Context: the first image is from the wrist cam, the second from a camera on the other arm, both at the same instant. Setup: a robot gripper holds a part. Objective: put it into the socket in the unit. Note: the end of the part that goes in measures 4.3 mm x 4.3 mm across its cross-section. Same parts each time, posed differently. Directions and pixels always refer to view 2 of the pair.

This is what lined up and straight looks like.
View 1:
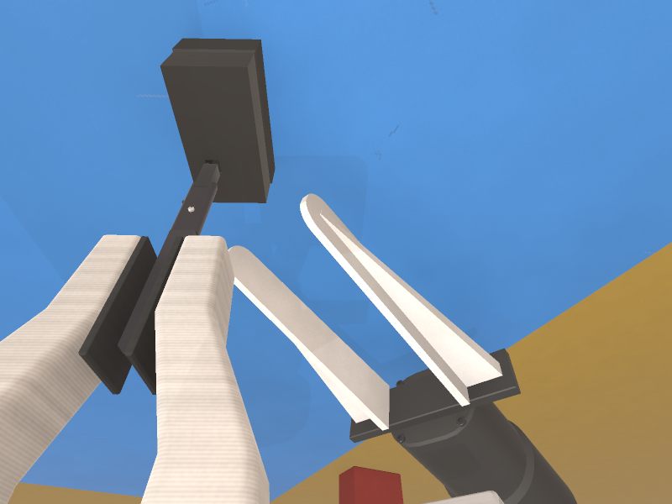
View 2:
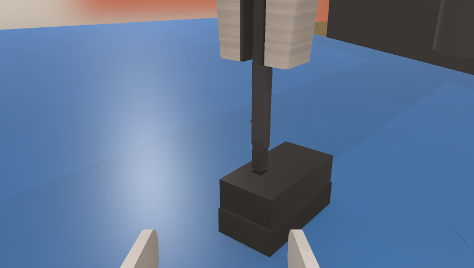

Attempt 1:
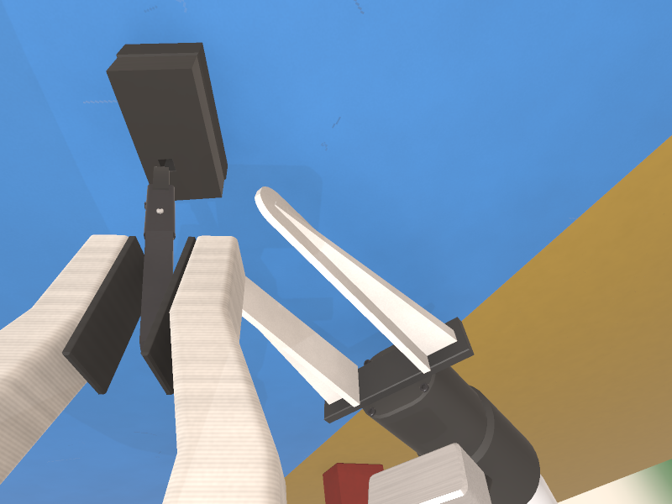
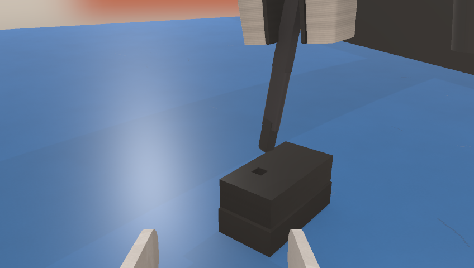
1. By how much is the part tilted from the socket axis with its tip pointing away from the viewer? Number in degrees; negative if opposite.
5.4
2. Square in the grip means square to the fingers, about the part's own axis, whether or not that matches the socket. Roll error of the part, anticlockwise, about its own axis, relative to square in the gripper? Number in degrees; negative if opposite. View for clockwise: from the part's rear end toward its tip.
-13.1
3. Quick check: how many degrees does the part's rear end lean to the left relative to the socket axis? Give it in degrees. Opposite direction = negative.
-8.0
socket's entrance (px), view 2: (259, 171)
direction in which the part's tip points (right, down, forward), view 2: [-0.13, 0.87, 0.48]
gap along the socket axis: 8.3 mm

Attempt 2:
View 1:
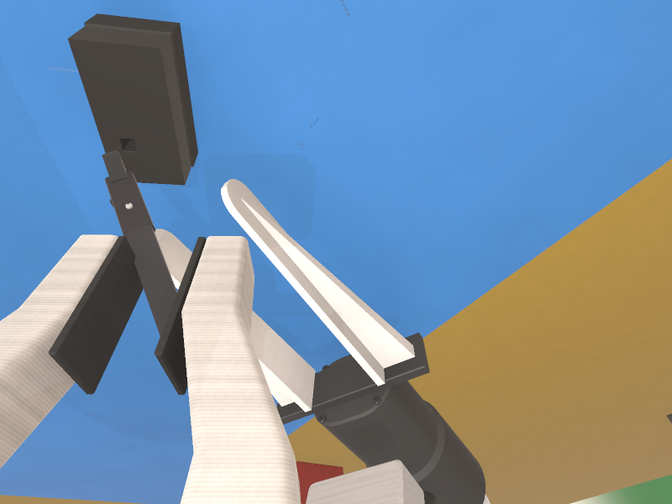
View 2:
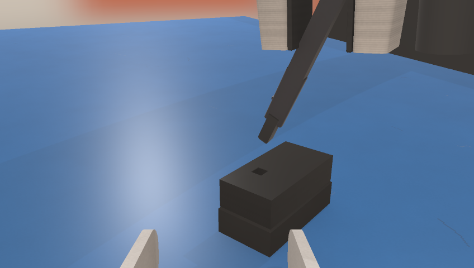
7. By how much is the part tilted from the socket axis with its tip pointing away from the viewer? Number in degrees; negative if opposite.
21.8
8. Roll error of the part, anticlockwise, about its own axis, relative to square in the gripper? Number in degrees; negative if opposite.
-3.3
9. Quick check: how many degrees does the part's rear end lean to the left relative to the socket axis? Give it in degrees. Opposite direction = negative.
-17.6
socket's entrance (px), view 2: (259, 171)
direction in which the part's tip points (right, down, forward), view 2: [-0.27, 0.67, 0.69]
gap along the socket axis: 12.5 mm

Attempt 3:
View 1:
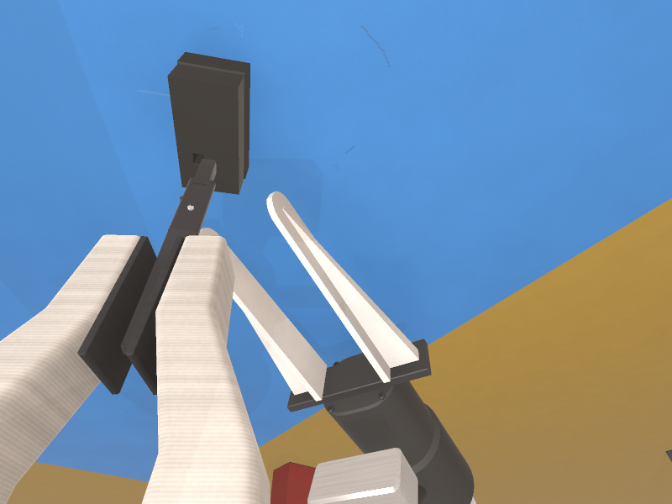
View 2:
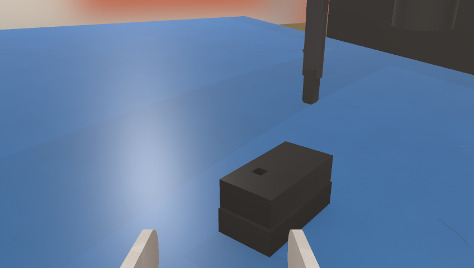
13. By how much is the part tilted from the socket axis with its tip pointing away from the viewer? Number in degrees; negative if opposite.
1.9
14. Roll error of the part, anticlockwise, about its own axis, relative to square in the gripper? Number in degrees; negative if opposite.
-10.4
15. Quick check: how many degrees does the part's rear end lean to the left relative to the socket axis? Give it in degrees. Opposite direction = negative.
0.1
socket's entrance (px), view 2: (259, 171)
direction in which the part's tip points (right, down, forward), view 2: [0.01, 0.91, 0.42]
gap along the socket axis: 26.3 mm
